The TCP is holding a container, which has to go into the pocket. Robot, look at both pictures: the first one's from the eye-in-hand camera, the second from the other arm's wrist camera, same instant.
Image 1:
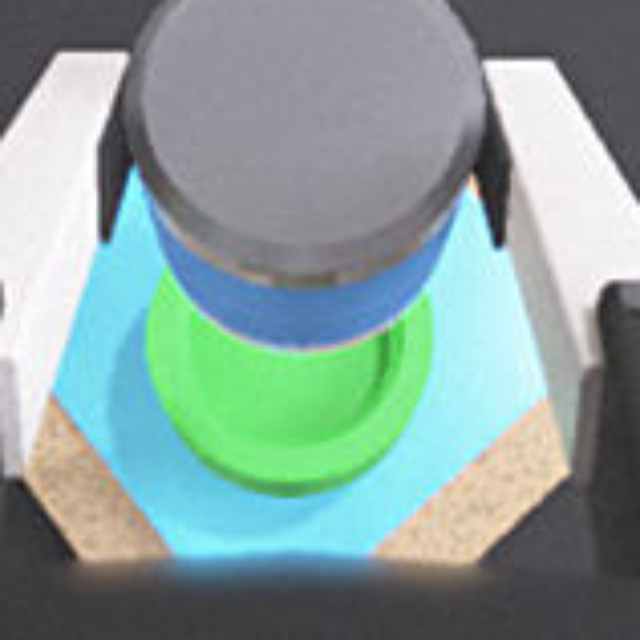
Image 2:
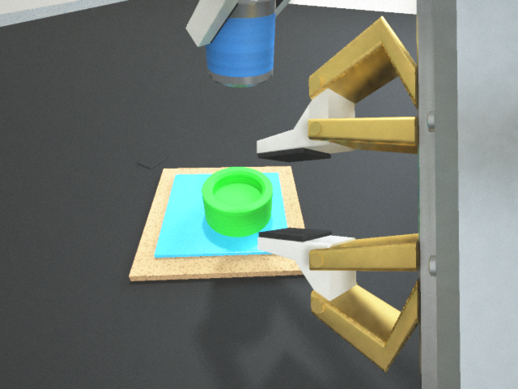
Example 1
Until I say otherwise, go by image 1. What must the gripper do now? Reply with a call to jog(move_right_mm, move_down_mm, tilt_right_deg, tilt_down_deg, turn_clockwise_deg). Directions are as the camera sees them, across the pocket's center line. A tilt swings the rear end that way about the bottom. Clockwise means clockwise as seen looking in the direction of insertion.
jog(-1.6, -4.3, 0, 0, 0)
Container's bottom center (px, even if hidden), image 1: (302, 214)
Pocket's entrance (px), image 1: (291, 330)
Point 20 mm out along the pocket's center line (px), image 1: (290, 302)
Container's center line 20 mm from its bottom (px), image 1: (303, 155)
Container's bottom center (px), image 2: (240, 76)
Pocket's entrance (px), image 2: (237, 187)
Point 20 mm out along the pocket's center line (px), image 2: (236, 164)
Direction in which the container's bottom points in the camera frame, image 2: [-0.02, 0.75, 0.66]
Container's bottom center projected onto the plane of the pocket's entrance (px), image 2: (243, 188)
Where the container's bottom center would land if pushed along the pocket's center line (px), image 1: (300, 354)
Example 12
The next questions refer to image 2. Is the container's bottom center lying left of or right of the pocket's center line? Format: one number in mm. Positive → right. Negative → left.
4
